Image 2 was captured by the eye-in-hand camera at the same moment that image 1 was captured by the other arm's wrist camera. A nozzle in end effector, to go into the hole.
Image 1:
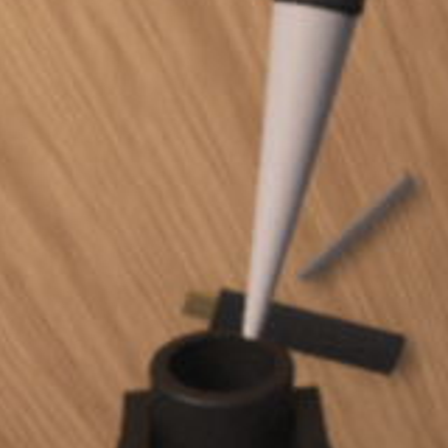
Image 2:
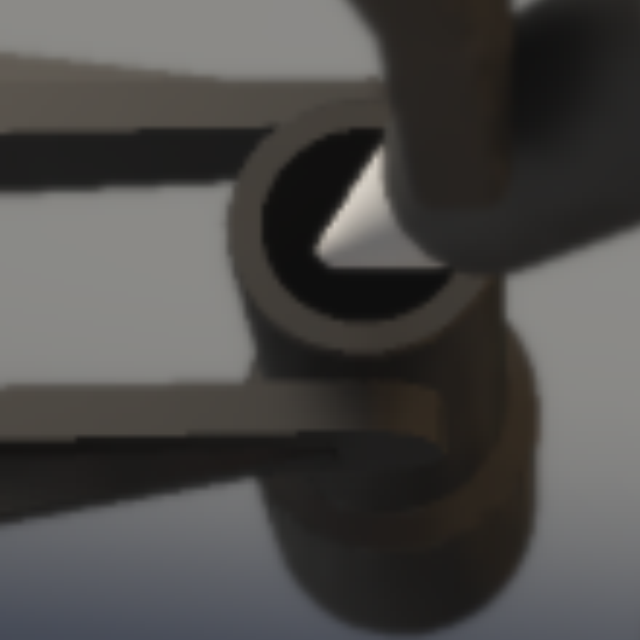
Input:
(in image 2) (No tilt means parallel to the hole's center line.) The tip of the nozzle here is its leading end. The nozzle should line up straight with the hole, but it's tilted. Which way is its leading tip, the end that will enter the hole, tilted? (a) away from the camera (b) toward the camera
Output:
a
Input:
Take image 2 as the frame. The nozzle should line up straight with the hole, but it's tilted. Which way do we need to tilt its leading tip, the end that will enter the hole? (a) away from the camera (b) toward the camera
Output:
b
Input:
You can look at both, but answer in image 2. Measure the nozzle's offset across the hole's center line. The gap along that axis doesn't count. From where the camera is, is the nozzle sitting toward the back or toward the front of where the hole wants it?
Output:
front
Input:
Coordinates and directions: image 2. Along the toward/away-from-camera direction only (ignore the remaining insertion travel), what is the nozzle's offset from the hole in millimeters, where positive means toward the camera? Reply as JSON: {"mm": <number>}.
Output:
{"mm": 4}
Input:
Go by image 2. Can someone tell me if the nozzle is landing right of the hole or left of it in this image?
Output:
It's landing left of it.
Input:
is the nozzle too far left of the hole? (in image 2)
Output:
yes
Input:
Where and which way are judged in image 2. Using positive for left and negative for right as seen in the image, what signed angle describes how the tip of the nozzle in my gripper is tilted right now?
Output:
12°
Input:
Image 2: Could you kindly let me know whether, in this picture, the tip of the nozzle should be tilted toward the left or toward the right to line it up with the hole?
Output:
The tip should be tilted toward the right.
